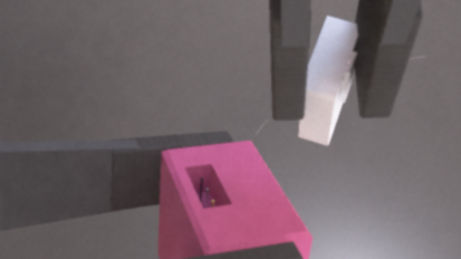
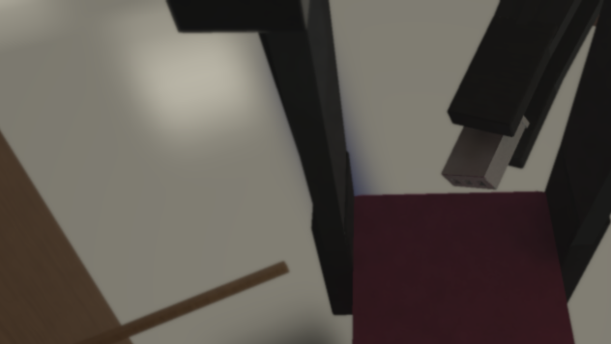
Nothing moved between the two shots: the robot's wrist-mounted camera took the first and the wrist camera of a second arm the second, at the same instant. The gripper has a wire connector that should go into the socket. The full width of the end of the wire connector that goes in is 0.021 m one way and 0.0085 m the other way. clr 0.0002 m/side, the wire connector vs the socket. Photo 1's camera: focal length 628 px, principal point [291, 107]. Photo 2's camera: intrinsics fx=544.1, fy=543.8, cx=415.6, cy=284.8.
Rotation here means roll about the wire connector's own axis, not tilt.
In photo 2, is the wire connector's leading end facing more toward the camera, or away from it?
toward
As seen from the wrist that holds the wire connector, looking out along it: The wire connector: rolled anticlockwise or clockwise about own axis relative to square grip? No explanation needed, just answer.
clockwise
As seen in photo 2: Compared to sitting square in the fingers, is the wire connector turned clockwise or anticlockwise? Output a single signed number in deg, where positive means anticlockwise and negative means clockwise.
21
